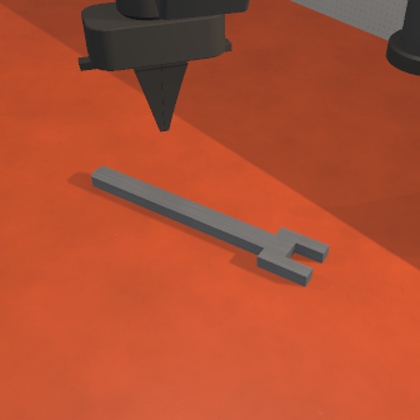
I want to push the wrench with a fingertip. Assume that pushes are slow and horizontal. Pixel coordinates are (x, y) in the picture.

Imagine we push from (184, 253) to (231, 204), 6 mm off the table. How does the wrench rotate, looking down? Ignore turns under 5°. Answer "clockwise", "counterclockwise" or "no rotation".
counterclockwise
